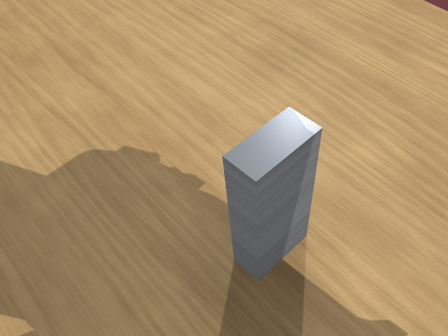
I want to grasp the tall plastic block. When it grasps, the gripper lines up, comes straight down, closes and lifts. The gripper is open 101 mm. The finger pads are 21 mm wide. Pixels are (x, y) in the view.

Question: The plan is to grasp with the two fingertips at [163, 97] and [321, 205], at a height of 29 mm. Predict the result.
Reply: A finger catches its edge, and pushes it aside.
